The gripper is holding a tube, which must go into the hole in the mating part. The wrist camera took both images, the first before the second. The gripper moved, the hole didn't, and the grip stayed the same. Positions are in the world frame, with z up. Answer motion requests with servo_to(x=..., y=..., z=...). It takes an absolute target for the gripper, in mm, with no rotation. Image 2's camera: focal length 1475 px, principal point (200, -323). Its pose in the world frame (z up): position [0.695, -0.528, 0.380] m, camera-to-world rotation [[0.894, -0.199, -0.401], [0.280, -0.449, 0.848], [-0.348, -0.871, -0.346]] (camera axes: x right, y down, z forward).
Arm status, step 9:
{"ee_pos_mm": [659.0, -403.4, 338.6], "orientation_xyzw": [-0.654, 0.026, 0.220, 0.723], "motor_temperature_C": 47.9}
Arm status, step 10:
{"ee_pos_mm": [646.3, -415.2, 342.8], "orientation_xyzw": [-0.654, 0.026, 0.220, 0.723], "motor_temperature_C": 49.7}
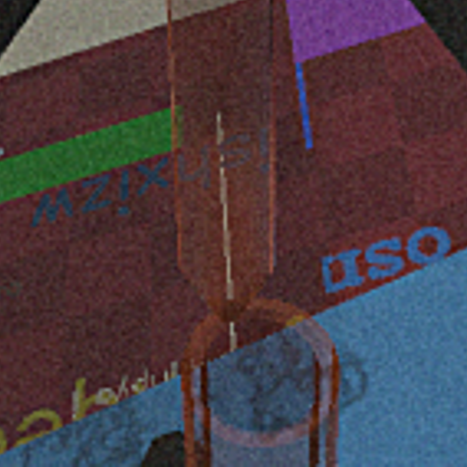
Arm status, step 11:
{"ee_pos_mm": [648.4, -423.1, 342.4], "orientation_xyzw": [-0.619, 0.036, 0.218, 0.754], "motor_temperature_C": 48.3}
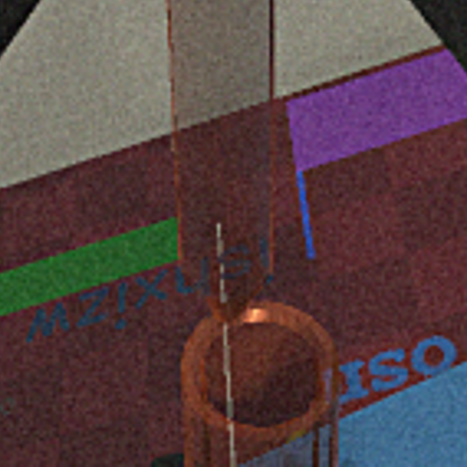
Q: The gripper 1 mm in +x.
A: servo_to(x=649.4, y=-423.1, z=342.4)

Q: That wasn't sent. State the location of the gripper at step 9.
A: [659.0, -403.4, 338.6]
